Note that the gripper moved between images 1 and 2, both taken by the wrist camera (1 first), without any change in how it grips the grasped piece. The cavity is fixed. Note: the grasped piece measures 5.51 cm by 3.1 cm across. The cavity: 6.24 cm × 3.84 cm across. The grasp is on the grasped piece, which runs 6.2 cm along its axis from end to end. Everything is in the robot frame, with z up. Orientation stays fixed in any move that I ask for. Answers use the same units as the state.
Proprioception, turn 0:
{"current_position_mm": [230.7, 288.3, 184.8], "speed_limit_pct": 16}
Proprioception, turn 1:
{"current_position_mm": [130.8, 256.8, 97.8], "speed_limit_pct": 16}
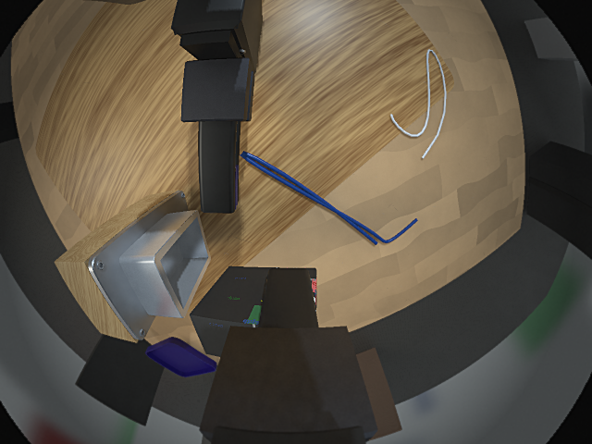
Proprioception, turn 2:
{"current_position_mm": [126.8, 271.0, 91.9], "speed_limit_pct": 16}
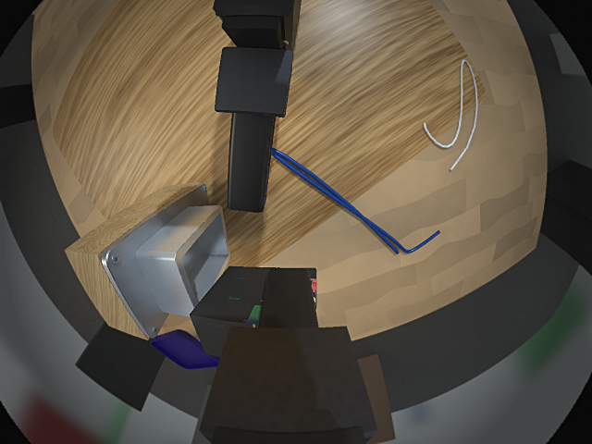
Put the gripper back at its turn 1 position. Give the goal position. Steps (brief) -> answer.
Now at [126.8, 271.0, 91.9]
Move by [4.0, -14.2, 5.9]
x: 126.8 + 4.0 = 130.8
y: 271.0 - 14.2 = 256.8
z: 91.9 + 5.9 = 97.8
Answer: [130.8, 256.8, 97.8]
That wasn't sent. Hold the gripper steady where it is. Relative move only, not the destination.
[0.0, 0.0, 0.0]
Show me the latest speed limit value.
16%
